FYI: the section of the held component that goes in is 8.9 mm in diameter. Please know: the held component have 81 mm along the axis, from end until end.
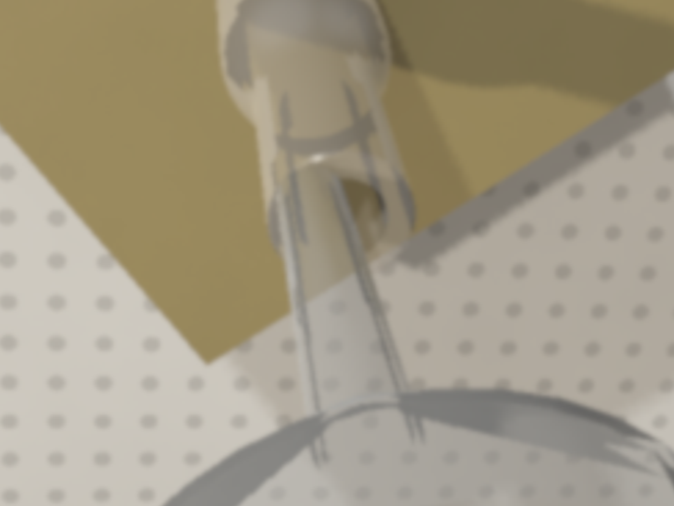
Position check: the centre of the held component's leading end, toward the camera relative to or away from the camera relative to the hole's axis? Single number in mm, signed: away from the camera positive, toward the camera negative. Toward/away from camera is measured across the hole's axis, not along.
-3.8
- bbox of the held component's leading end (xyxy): [276, 165, 343, 226]
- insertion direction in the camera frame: [-0.16, -0.41, 0.90]
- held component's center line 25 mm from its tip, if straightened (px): (332, 316)
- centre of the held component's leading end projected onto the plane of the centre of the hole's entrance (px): (309, 193)
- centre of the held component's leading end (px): (310, 196)
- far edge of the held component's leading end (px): (316, 225)
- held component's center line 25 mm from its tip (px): (338, 315)
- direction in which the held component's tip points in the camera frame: [-0.18, -0.41, 0.89]
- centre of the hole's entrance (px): (342, 220)

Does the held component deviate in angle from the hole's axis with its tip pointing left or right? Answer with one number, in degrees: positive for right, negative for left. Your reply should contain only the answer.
-1
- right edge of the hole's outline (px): (387, 210)
